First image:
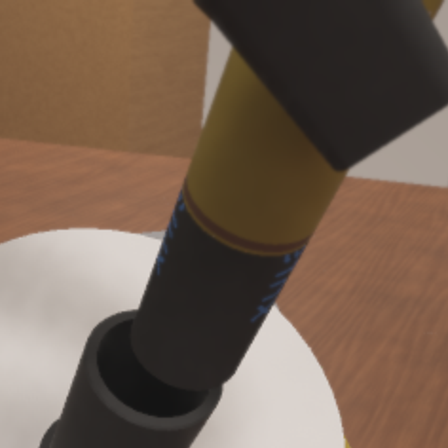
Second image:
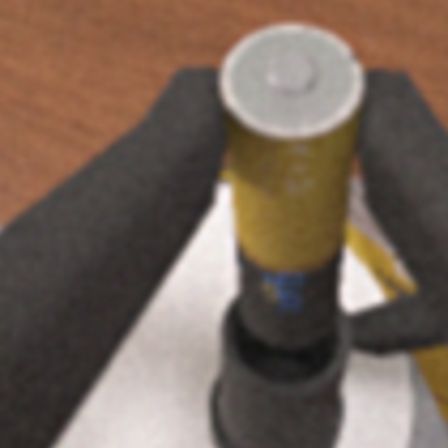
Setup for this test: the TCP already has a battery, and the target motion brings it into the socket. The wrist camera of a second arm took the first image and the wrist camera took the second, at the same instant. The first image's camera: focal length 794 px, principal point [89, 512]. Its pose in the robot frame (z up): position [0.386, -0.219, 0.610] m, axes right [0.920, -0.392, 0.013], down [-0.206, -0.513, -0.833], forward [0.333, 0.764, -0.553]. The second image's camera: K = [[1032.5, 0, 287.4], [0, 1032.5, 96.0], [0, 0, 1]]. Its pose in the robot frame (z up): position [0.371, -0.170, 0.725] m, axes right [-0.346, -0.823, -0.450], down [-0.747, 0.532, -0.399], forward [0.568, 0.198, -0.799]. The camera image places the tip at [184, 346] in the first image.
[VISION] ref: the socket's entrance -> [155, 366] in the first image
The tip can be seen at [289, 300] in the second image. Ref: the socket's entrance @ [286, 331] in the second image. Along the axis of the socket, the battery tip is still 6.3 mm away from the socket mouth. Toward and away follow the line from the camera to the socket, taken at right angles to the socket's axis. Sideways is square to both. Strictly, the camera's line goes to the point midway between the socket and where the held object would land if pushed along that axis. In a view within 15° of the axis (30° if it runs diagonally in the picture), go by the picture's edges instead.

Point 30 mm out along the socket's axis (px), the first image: [220, 233]
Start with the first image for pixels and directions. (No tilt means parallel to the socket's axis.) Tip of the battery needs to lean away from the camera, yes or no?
Yes
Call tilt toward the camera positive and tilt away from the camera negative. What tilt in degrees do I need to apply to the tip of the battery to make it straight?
-2°
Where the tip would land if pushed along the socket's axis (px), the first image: [172, 369]
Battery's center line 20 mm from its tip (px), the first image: [227, 252]
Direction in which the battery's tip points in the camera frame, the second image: [0.00, 0.60, 0.80]
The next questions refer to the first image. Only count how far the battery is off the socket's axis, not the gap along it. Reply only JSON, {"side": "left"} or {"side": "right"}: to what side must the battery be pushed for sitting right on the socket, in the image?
{"side": "left"}
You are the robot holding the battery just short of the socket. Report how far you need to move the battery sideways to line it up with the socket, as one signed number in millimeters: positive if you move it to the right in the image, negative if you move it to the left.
-3 mm
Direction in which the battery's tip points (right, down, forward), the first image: [-0.20, 0.48, 0.85]
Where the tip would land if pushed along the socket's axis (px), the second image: [287, 316]
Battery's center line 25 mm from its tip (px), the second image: [290, 231]
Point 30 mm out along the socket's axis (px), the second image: [297, 248]
